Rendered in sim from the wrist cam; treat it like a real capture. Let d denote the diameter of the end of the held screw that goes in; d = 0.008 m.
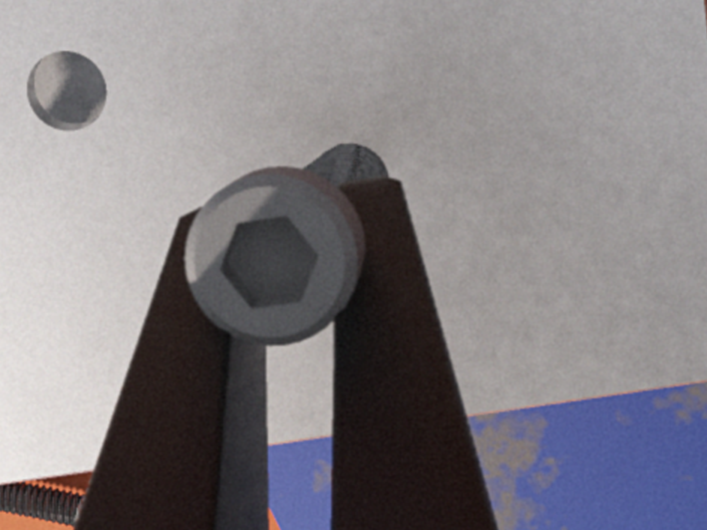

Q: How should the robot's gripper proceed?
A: Tilt the held screw's back end 4.8° right and 7.1° toward the bottom of the picture, pivoting on its leading end. Move the held screw 31 mm left and 7 mm toward the top of the picture. Then slide it straight in.
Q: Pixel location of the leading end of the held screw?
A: [351, 181]
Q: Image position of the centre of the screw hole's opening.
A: [66, 91]
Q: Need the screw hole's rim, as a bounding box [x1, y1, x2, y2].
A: [26, 50, 106, 131]
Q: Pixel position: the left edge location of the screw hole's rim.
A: [26, 90]
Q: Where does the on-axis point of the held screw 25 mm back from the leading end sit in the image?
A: [320, 211]
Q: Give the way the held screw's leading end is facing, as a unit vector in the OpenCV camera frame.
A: [0.14, -0.18, 0.97]
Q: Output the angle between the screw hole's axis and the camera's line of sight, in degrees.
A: 14.8
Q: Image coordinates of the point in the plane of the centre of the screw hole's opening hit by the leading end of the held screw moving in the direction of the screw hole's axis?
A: [354, 154]
